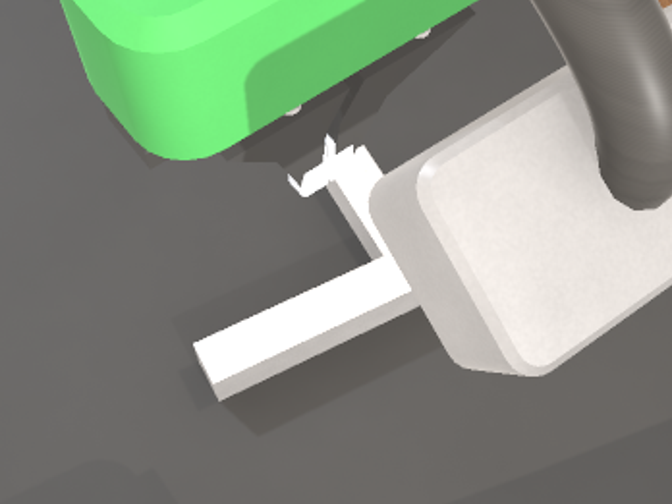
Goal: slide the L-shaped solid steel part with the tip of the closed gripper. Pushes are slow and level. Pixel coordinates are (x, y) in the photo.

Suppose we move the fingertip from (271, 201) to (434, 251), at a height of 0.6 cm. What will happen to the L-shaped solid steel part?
It slides, and turns clockwise by about 45° (seen from above).
